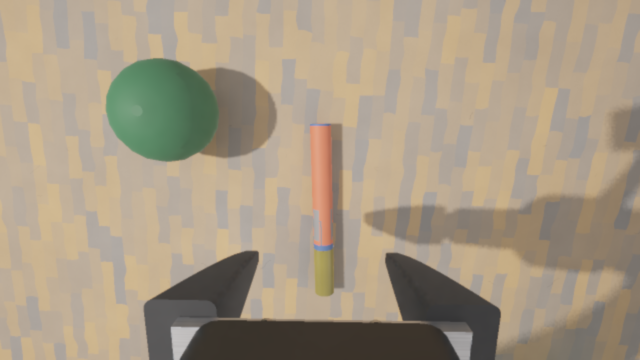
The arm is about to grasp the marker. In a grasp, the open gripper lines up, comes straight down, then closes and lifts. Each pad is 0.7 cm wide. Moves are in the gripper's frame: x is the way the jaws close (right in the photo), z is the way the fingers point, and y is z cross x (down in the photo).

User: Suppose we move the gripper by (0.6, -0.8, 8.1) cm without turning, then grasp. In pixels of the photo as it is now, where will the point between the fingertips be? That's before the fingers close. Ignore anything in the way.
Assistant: (329, 203)

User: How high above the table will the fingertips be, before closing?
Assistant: 0.9 cm

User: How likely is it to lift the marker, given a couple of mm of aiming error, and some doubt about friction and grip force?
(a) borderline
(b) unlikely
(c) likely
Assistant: c

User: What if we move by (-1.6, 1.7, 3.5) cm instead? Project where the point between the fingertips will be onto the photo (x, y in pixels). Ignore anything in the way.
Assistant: (297, 256)

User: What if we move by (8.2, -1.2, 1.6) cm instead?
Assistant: (462, 227)
